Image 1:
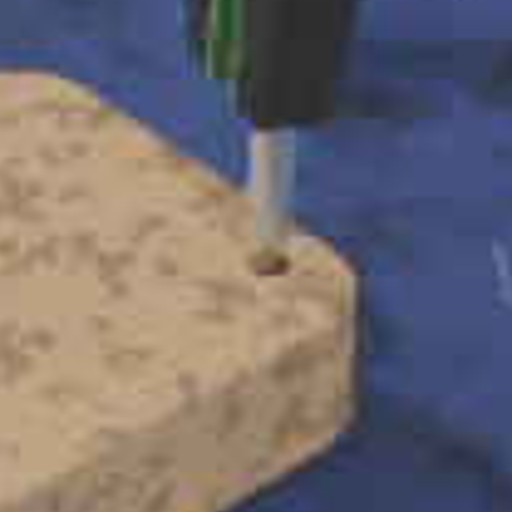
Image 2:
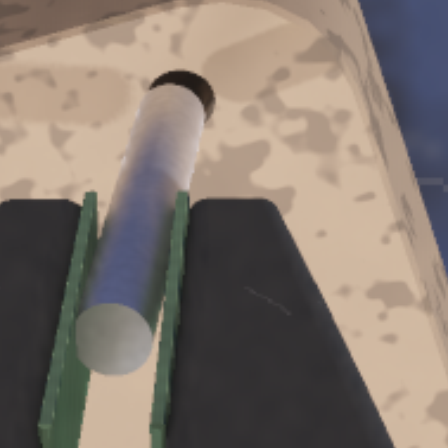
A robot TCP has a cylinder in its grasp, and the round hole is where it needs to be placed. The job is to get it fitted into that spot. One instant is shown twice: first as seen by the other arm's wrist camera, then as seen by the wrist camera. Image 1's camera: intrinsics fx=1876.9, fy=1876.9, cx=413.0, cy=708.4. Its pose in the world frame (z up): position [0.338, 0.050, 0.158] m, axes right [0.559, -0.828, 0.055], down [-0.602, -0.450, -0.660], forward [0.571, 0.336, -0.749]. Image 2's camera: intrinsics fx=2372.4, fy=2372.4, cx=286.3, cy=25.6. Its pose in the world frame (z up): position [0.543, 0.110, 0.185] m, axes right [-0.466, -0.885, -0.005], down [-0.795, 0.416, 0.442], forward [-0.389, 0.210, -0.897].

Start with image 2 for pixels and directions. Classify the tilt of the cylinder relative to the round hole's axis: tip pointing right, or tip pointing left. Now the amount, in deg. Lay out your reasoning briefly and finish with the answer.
Tip at [171, 115]
30 mm back along its center line: [117, 316]
If it were straight, that would be at [146, 357]
The difference has a component of 32.0 px left
At about 17.06 px/mm, that's 32.0 / 17.06 = 1.9 mm
Its rear end leans asin(1.9 / 30) = 4° that way, so its tip points right
Final answer: 4° right
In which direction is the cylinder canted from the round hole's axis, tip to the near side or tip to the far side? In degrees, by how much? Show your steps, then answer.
Tip at [171, 115]
30 mm back along its center line: [117, 316]
If it were straight, that would be at [146, 357]
The difference has a component of 36.5 px to the near side
At about 14.27 px/mm, that's 36.5 / 14.27 = 2.6 mm
Its rear end leans asin(2.6 / 30) = 5° that way, so its tip points to the far side
Final answer: 5° to the far side
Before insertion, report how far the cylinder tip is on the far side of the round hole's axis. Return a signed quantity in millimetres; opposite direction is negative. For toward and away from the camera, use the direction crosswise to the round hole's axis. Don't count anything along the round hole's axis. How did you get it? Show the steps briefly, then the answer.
Image 2: tip at [171, 115], round hole at [180, 100]
Image 1: tip at [268, 237], round hole at [267, 262]
Let g be the gap along the axis, d the offset away from image 2's camera, and s the offset to the right in image 2
s ≈ -0.6 mm
In image 2 it looks 1.1 mm out along the axis: 0.47 g + 0.88 d = 1.1
In image 1 it looks 2.7 mm out along the axis: 0.82 g - 0.19 d - 0.55 s = 2.7
Solving: g = 2.8 mm, d = -0.3 mm
Final answer: -0.3
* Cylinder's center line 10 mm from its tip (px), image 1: [273, 152]
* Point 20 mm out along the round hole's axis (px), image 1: [266, 97]
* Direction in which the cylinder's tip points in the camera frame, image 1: [-0.11, 0.72, 0.68]
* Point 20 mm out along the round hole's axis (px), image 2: [166, 248]
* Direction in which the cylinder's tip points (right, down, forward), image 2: [0.06, -0.36, 0.93]
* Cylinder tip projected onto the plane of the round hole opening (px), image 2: [173, 96]
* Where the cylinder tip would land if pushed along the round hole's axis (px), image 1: [268, 259]
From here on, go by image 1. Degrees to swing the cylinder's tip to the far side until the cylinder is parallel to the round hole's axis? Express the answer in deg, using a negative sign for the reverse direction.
5
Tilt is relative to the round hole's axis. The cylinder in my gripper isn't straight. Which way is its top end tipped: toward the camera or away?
Away from the camera.
